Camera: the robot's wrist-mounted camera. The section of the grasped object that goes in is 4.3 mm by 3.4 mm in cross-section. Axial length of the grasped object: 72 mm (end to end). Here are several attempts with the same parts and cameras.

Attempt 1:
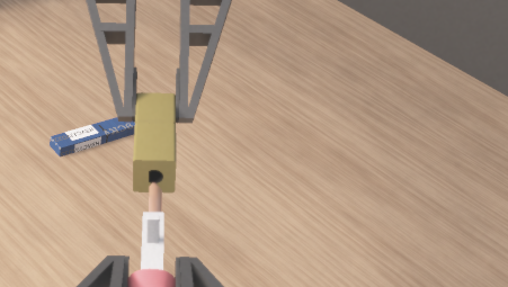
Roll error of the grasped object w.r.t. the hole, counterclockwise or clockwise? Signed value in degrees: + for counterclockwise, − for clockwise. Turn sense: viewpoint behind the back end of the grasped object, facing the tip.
0
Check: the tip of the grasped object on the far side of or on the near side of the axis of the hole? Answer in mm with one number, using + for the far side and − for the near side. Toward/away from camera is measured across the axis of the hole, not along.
0.0
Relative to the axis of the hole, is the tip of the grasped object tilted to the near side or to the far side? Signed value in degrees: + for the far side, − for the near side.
0
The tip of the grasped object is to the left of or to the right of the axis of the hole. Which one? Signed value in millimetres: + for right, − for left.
0.0
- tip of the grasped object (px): [154, 185]
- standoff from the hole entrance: 3.4 mm

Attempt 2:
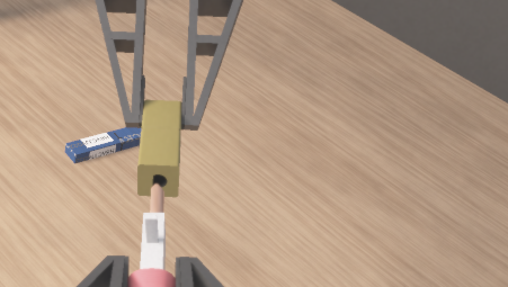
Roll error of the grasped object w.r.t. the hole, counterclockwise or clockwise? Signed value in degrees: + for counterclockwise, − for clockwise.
4
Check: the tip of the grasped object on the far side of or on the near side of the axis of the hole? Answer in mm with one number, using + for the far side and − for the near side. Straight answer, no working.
-4.5
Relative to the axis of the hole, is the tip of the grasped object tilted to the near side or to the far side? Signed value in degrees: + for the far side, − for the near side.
0
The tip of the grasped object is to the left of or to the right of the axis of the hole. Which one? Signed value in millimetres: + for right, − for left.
-0.4
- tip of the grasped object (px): [156, 186]
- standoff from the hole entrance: 7.4 mm

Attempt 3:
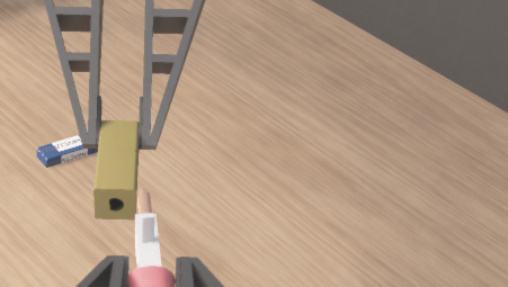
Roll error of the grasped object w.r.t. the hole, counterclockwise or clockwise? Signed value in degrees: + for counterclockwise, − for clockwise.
0
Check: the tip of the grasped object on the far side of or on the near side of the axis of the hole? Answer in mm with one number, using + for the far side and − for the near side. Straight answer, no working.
-7.6
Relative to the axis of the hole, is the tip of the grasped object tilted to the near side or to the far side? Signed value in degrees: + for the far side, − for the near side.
4
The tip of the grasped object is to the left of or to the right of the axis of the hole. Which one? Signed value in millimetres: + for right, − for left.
7.0
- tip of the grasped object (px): [141, 190]
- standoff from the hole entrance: 2.1 mm

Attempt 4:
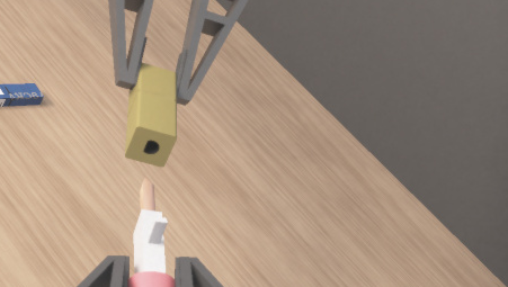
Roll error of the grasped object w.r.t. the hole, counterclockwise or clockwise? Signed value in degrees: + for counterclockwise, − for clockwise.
5
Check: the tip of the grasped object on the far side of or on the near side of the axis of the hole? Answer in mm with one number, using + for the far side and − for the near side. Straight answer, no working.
3.2
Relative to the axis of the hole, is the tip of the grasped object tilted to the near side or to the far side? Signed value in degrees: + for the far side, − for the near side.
-3
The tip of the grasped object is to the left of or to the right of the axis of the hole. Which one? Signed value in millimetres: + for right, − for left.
-1.0
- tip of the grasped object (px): [145, 180]
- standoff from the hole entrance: 9.8 mm

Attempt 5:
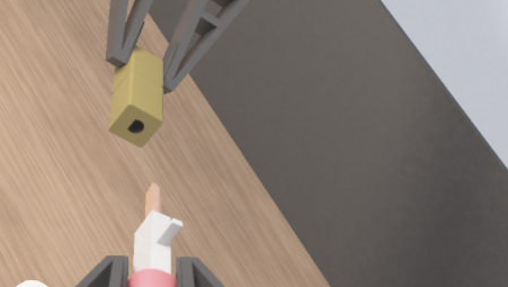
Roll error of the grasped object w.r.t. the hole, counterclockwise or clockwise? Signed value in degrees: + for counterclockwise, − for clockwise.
5
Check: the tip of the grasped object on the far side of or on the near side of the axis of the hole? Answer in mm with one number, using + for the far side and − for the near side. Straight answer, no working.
4.0
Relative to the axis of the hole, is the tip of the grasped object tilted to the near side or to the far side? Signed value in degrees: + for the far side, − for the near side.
0
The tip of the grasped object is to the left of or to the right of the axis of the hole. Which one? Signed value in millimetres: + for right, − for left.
5.4
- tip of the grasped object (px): [153, 185]
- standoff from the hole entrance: 19.8 mm

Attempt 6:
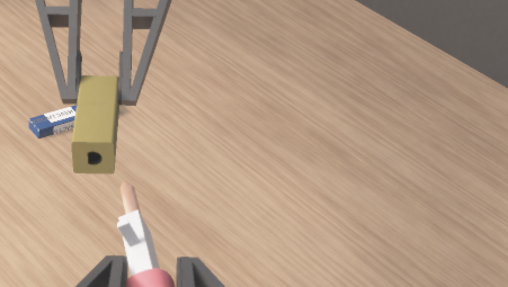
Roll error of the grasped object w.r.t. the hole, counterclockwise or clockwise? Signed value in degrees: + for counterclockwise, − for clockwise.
21
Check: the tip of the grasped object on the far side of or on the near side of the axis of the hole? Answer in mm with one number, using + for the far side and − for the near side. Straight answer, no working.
-1.1
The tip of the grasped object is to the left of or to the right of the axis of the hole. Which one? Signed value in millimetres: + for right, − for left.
9.1
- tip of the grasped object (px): [125, 184]
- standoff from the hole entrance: 10.3 mm

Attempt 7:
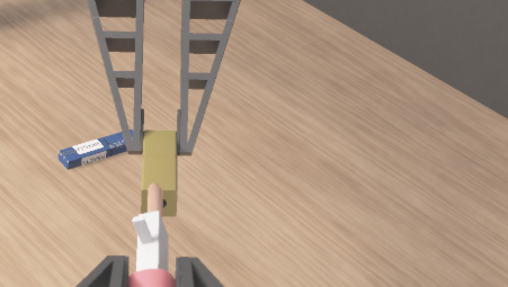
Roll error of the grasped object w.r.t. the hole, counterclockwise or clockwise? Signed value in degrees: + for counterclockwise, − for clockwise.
17
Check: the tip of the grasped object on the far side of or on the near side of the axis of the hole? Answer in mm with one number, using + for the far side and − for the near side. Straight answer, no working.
-31.9
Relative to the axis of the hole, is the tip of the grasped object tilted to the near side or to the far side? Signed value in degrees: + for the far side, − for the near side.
0
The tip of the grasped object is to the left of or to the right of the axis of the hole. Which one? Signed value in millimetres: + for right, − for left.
-1.4
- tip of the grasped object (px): [154, 185]
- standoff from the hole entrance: 27.3 mm

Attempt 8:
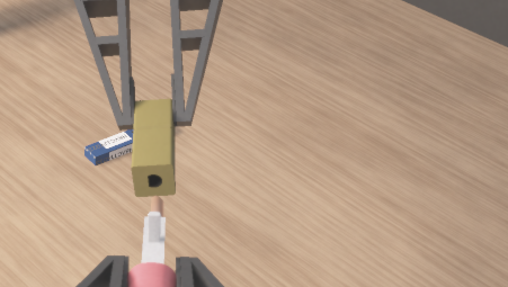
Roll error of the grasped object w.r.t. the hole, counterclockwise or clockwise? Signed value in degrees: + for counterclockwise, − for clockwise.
-6
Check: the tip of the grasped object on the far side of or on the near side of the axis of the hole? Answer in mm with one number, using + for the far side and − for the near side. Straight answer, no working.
-1.3
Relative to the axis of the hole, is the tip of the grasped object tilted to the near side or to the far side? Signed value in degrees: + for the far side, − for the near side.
9
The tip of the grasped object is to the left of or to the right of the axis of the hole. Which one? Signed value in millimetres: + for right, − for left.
0.8
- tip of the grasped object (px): [156, 198]
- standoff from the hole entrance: 8.3 mm
